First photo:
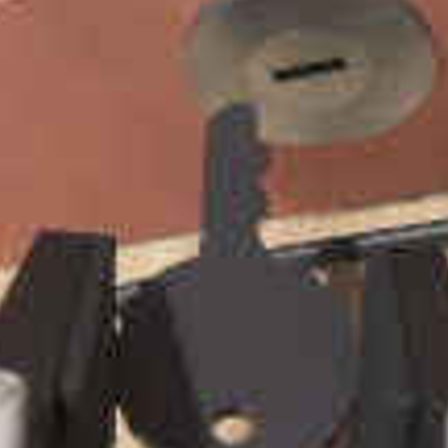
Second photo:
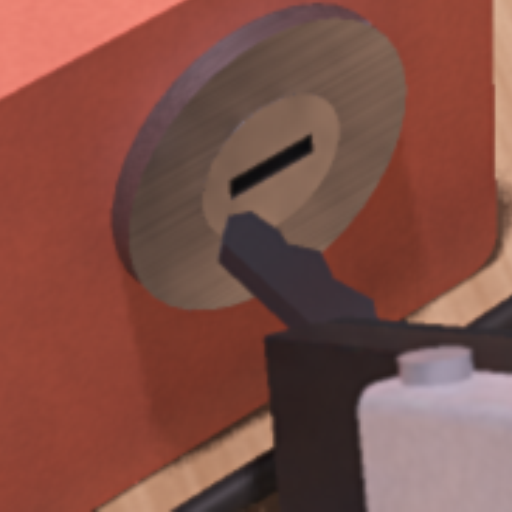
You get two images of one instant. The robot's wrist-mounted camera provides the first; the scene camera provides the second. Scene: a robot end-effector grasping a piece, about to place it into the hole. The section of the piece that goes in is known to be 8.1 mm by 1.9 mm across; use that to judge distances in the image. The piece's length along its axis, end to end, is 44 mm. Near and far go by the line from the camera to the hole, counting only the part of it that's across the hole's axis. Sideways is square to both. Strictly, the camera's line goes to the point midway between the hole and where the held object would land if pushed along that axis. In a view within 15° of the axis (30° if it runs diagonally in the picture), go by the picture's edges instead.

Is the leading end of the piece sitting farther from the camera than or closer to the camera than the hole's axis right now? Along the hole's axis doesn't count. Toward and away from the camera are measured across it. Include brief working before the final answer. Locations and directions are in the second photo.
The second photo: tip at [236, 222], hole at [271, 166]
The first photo: tip at [242, 106], hole at [309, 70]
Let g be the gap along the axis, d the offset away from the second photo's camera, and s the offset downward in the second photo
s ≈ 5.2 mm
In the second photo it looks 1.0 mm out along the axis: 0.81 g + 0.59 d - 0.01 s = 1.0
In the first photo it looks -7.5 mm across the axis (right is positive): 0.73 d - 0.69 s = -7.5
Solving: g = 5.2 mm, d = -5.4 mm
Final answer: closer

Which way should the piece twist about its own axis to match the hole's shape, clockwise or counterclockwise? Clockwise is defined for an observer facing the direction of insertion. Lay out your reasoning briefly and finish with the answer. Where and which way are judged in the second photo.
Across its tip, its midline runs from [233, 232] to [239, 213]
Matched to the hole, that would run from [237, 230] to [235, 214]
So it's rolled about 22° clockwise
Final answer: counterclockwise

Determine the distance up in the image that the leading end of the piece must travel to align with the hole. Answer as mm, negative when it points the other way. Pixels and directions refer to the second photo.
5.2

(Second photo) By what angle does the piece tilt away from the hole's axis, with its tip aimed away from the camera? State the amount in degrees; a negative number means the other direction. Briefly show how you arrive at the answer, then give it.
Tip at [236, 222]
10 mm back along its center line: [313, 292]
If it were straight, that would be at [312, 293]
The difference has a component of 0.3 px farther from the camera
At about 7.14 px/mm, that's 0.3 / 7.14 = 0.0 mm
Its rear end leans asin(0.0 / 10) = 0° that way
Final answer: 0

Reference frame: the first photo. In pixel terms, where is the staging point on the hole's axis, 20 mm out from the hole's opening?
[310, 218]

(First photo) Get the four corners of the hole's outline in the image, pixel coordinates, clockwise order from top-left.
[270, 71], [342, 55], [348, 68], [277, 83]

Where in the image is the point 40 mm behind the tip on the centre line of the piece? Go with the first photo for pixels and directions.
[233, 439]

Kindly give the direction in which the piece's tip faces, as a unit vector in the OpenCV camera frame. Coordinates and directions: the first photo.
[0.08, -0.86, 0.51]

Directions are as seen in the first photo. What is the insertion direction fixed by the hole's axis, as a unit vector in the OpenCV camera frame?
[0.08, -0.86, 0.50]

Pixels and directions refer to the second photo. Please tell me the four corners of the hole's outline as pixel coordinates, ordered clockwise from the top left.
[228, 180], [311, 132], [313, 152], [230, 200]

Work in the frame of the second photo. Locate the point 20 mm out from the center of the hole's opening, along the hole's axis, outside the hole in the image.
[422, 303]

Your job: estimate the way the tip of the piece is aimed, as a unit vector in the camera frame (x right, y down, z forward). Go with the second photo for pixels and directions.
[-0.67, -0.47, 0.58]

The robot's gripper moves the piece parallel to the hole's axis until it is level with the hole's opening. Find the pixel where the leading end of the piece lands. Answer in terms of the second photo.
[199, 187]

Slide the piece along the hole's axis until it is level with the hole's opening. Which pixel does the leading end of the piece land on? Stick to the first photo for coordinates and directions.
[243, 71]
